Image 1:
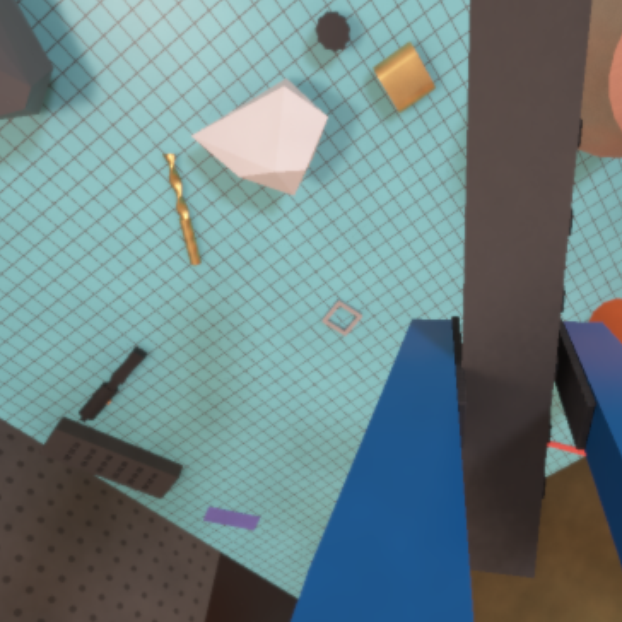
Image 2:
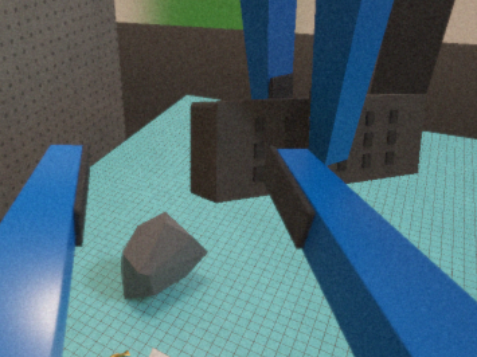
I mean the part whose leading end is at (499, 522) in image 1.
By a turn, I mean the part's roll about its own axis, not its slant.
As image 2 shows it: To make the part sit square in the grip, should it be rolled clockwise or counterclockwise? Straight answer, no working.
clockwise

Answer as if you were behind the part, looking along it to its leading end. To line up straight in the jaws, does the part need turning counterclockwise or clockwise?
counterclockwise

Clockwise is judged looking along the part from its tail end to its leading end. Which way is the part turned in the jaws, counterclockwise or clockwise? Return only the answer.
clockwise
